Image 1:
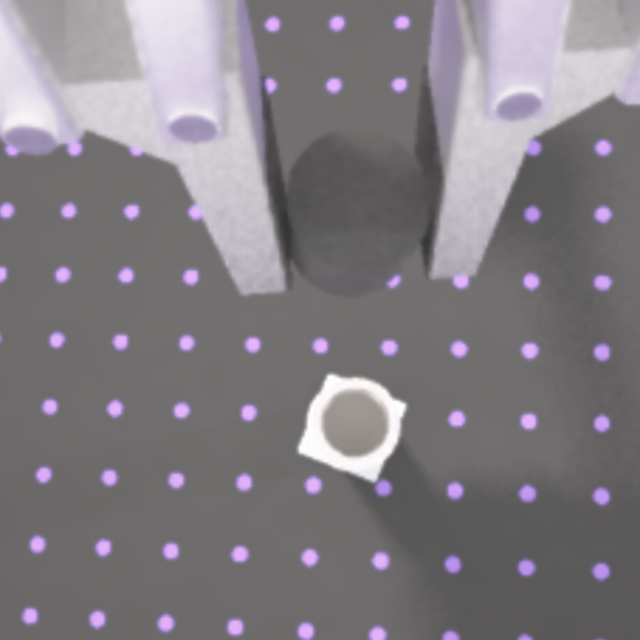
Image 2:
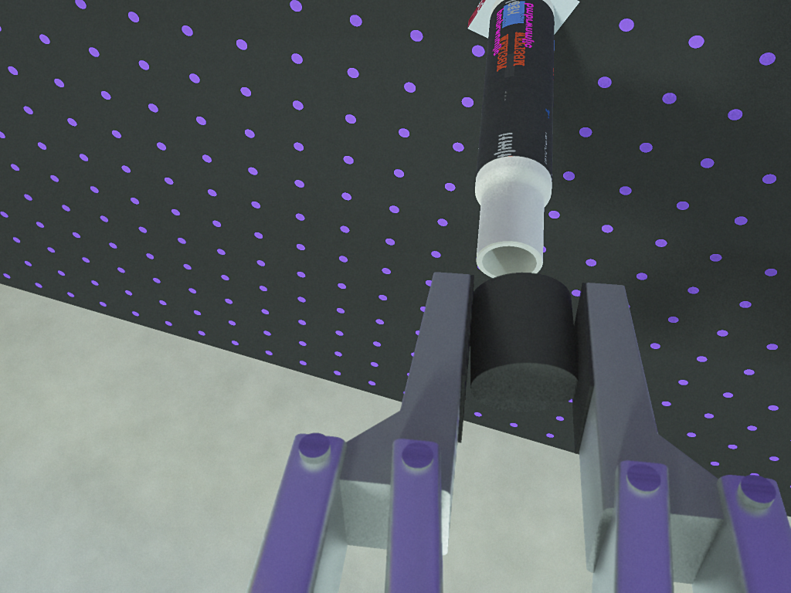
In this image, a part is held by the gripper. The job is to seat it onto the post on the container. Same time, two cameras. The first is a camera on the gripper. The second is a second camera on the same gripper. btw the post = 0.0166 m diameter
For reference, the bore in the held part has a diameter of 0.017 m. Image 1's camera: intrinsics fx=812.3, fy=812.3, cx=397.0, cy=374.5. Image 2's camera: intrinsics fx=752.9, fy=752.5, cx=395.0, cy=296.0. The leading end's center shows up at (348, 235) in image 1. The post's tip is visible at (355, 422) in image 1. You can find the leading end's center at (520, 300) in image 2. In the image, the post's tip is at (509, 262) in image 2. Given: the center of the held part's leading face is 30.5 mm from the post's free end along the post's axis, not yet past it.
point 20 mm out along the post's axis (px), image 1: (356, 420)
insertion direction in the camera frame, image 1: [-0.06, 0.07, 1.00]
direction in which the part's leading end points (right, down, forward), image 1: [-0.14, 0.08, 0.99]
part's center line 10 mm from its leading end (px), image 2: (522, 344)
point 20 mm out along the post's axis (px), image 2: (505, 330)
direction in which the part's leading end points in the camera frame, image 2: [0.05, -0.83, 0.55]
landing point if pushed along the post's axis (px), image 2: (524, 185)
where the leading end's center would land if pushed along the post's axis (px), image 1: (348, 274)
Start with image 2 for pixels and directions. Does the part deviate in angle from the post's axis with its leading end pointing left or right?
left
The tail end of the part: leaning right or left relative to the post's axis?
right
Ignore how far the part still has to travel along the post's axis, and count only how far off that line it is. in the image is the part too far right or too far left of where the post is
too far right
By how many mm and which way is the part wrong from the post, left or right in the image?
2.7 mm right
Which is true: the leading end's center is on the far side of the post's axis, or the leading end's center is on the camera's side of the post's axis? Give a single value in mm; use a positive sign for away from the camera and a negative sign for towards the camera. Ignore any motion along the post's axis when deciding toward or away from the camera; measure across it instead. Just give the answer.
-28.6
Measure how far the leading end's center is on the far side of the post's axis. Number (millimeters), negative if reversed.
-28.6
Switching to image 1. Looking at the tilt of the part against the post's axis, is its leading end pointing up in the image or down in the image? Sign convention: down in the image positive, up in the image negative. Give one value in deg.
0.2
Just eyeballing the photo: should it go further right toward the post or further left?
It should go further right.
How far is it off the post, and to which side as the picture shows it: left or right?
1.4 mm to the left
